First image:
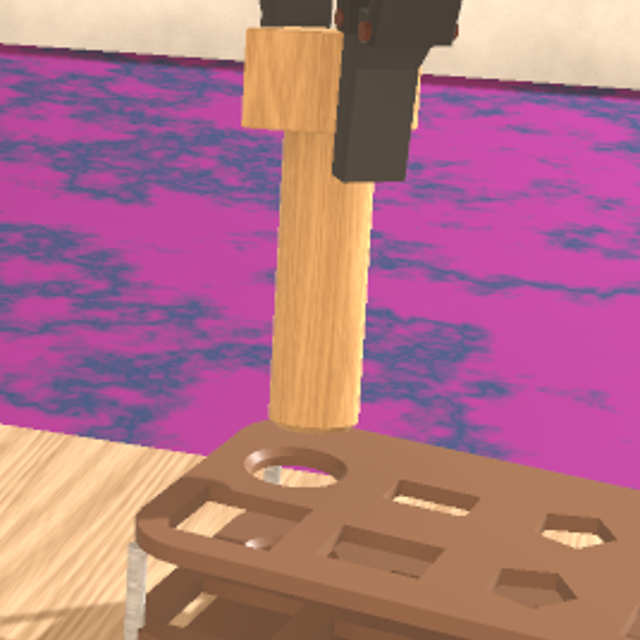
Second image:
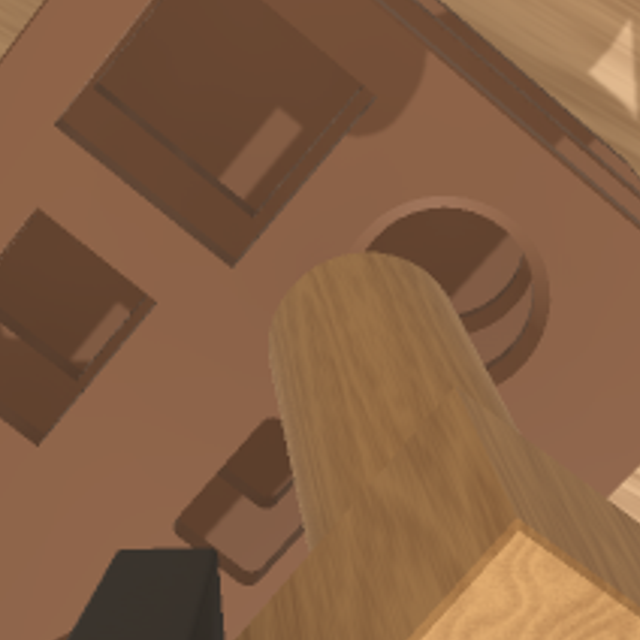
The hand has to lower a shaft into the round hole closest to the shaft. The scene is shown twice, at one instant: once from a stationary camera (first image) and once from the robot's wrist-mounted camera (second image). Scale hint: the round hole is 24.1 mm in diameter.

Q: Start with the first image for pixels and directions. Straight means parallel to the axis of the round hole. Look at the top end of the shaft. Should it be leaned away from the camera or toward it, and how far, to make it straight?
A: Toward the camera, 10 degrees
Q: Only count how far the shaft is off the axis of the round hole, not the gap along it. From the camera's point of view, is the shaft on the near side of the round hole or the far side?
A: The near side.
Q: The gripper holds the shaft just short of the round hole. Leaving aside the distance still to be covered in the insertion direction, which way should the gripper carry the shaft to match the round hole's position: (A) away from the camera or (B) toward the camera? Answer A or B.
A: A
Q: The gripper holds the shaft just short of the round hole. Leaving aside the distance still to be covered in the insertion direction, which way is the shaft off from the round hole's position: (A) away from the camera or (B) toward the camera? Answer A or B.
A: B
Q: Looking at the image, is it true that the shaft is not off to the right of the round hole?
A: No
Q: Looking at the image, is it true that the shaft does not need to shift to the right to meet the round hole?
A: Yes
